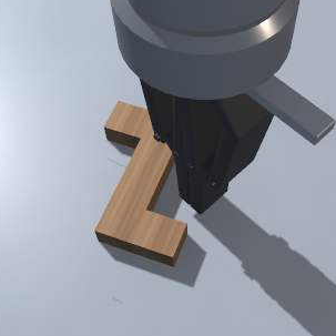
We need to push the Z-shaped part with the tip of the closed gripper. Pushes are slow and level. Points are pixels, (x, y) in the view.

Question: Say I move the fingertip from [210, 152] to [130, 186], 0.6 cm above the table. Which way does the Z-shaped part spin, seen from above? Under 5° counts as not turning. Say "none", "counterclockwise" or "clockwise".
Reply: counterclockwise
